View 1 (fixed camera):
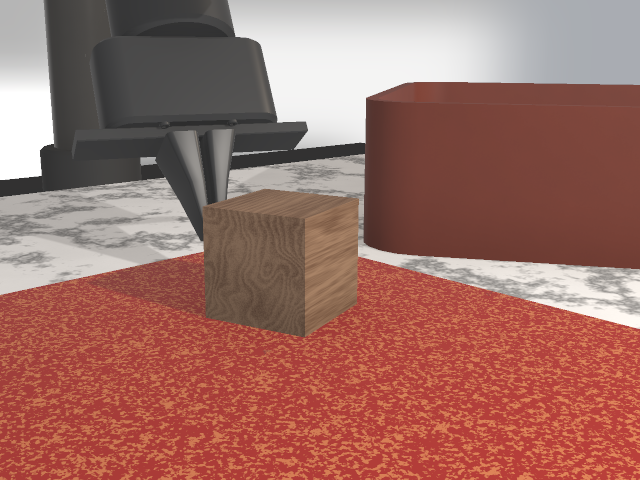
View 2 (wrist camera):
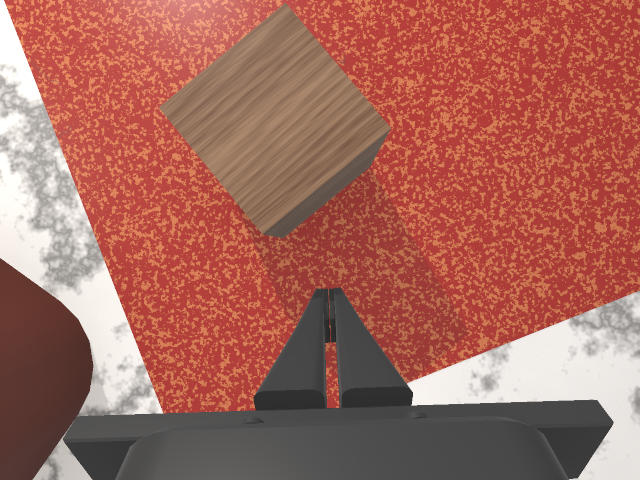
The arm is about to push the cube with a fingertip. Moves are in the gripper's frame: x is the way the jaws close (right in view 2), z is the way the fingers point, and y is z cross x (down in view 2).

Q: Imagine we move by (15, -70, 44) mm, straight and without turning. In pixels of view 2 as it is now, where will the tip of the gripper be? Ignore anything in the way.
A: (361, 72)

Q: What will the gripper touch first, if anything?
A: The cube

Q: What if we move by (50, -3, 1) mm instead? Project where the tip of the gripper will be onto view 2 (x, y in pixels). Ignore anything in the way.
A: (468, 286)

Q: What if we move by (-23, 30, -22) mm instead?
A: (268, 410)

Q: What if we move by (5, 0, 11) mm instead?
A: (340, 280)
